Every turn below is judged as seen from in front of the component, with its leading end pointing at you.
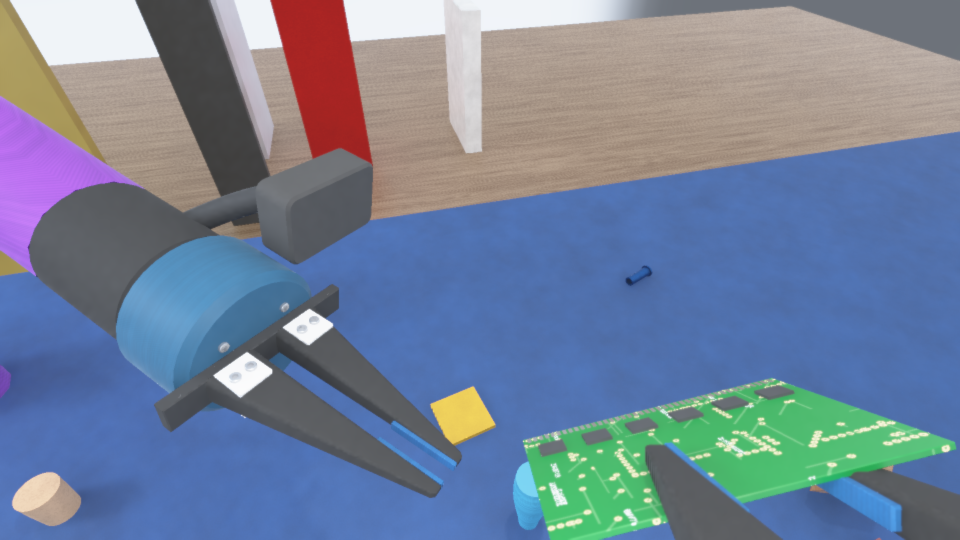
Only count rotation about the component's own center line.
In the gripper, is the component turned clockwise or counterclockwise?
clockwise
